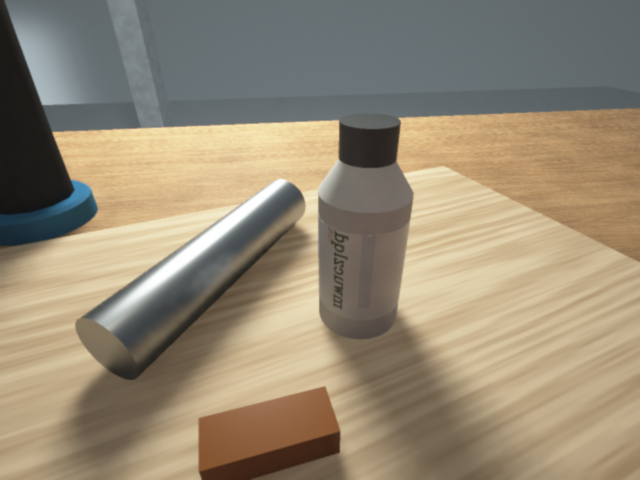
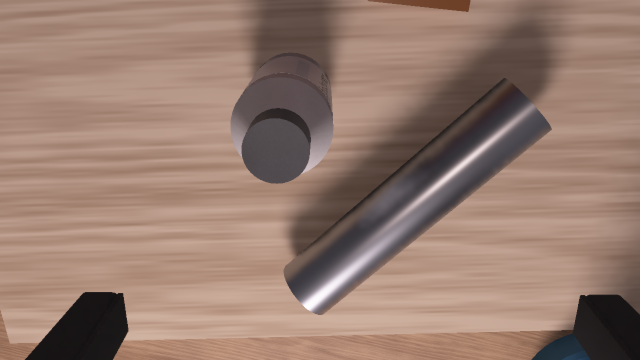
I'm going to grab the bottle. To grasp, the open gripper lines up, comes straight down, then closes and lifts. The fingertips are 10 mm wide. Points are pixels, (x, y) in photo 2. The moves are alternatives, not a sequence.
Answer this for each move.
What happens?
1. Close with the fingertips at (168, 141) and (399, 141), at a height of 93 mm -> It's held firmly, and lifts cleanly.
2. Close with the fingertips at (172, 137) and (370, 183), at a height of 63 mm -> It slips out as the fingers close.
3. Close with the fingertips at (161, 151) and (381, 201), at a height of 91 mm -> A finger catches its edge, and pushes it aside.
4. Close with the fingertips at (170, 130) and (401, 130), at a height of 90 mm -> It's held firmly, and lifts cleanly.
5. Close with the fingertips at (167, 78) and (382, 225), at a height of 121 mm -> The fingers miss it, and close on air.
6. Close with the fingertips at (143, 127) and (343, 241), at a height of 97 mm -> The fingers miss it, and close on air.
